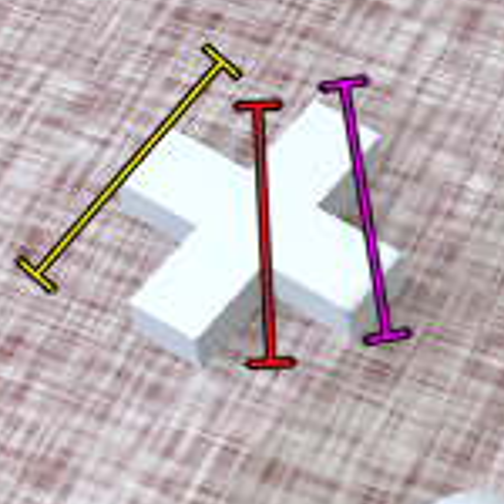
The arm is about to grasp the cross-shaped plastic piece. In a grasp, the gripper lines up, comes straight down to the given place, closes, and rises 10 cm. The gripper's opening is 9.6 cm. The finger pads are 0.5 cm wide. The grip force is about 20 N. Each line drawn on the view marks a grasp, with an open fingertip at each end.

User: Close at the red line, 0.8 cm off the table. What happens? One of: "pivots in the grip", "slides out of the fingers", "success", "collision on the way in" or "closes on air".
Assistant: success
